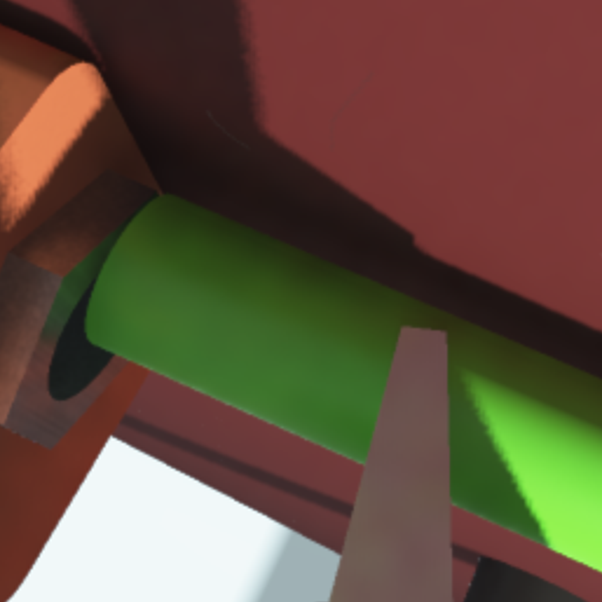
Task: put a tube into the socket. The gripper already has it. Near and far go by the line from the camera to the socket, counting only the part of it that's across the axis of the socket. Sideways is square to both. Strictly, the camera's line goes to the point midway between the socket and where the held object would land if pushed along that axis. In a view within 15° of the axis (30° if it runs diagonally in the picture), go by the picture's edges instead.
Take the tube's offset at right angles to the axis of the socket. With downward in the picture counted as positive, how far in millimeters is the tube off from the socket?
-7.2 mm
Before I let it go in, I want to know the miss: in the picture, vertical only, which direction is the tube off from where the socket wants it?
Up
